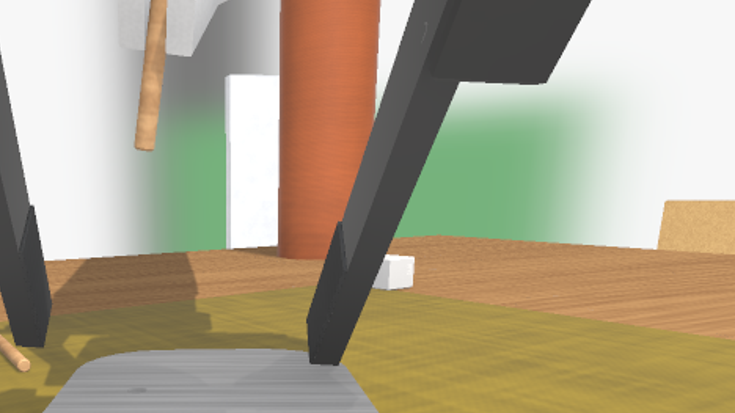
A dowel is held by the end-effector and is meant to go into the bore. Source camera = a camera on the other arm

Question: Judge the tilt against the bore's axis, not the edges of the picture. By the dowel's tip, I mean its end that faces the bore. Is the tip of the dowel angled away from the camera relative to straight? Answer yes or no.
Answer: yes
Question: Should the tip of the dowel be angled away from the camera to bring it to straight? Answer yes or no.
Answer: no
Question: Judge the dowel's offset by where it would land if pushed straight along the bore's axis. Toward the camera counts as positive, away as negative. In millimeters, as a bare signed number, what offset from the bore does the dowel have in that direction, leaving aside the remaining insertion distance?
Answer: -5
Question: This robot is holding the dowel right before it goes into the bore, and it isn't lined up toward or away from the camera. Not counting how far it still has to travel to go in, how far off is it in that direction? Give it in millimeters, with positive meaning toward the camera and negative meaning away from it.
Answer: -5 mm
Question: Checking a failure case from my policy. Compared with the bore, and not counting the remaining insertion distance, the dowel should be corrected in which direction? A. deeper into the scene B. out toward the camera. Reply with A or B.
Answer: B
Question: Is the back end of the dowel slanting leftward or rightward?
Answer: It slants rightward.
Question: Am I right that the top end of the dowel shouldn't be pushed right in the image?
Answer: Yes
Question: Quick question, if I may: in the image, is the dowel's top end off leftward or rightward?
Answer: It is off 9.3° rightward.
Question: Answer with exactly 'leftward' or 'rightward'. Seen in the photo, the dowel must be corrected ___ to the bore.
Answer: leftward
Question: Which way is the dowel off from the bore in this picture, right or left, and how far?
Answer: Right, 4 mm
